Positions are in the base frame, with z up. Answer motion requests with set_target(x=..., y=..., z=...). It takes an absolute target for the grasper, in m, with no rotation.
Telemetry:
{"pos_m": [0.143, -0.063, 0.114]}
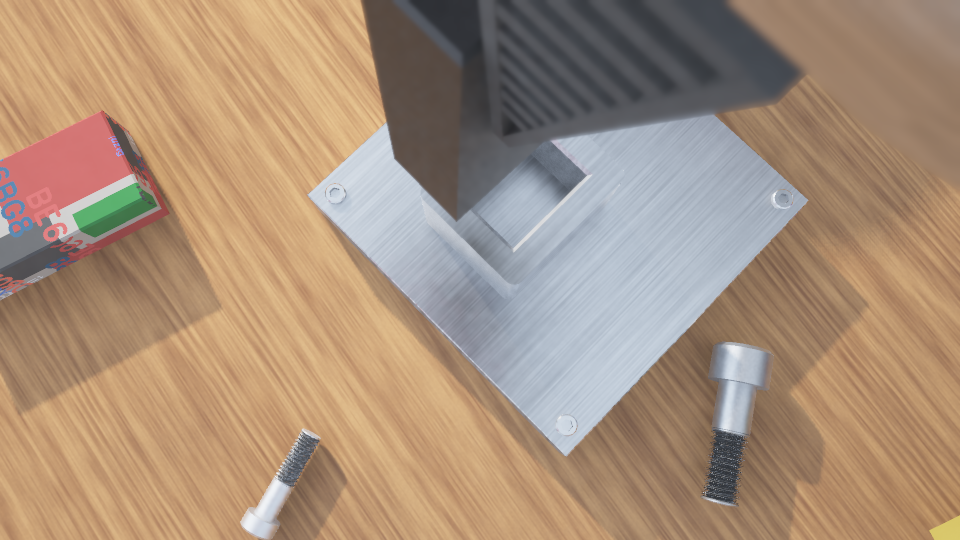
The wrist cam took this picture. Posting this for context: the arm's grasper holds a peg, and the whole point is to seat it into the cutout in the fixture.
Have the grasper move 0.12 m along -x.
set_target(x=0.023, y=-0.063, z=0.114)
